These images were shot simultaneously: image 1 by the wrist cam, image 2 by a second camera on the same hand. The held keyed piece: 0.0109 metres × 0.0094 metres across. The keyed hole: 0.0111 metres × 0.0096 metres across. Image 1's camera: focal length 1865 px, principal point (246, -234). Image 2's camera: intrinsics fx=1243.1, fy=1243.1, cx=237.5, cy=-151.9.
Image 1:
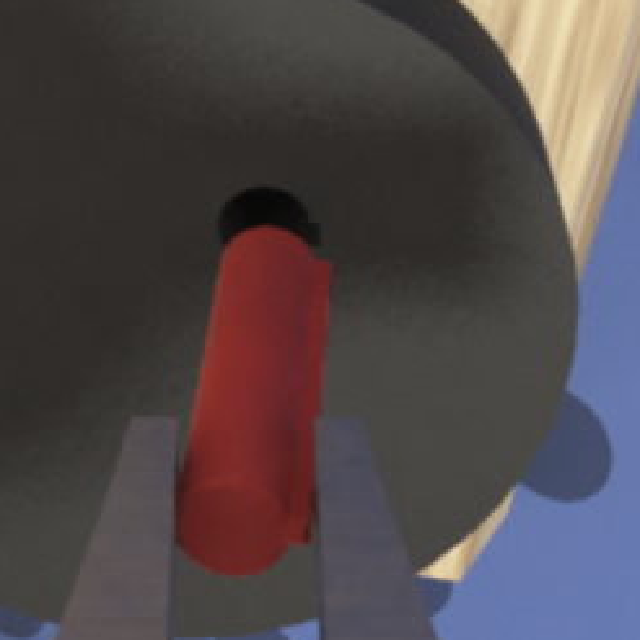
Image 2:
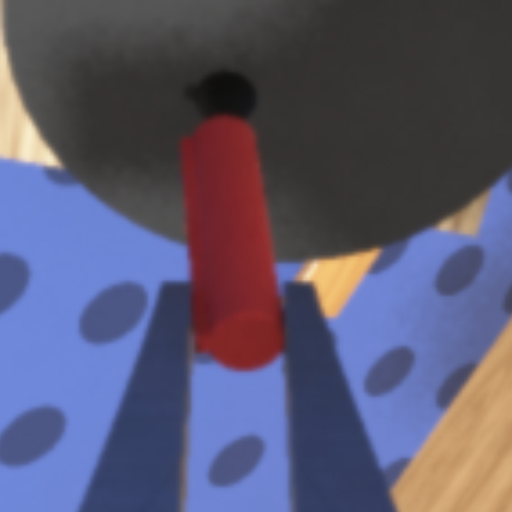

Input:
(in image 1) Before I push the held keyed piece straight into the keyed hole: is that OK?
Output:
Not yet. Swing the held keyed piece's rear end 5° right and 4° to the far side, pivoting on its tip. Roll it 11° clockwise, as seen from its rear end. Shift the held keyed piece 0.15 cm to the far side. Then push it straight in.
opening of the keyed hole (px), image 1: (263, 226)
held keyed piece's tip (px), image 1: (268, 266)
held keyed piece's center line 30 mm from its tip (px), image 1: (241, 461)
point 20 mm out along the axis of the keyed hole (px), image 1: (265, 350)
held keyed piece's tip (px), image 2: (222, 140)
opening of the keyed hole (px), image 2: (225, 98)
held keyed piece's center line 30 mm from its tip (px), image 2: (241, 291)
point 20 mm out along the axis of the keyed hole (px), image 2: (224, 176)
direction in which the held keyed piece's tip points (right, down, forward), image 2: [-0.09, -0.41, 0.91]
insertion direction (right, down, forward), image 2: [0.00, -0.35, 0.94]
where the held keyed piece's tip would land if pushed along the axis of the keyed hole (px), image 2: (223, 107)
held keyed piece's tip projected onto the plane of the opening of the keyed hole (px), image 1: (267, 213)

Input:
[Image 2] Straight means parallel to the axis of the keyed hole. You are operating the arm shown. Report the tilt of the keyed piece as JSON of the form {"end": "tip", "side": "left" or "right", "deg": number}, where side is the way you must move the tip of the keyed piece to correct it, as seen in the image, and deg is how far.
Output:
{"end": "tip", "side": "right", "deg": 5}

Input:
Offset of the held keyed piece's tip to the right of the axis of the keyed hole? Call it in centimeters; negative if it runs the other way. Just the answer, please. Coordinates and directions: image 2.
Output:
-0.03

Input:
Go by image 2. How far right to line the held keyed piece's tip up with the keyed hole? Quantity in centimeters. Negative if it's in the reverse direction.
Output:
0.03

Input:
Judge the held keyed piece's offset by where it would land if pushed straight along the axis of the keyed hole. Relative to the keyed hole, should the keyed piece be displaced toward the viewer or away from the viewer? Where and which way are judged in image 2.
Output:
Toward the viewer

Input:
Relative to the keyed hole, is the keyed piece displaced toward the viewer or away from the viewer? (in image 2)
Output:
Away from the viewer
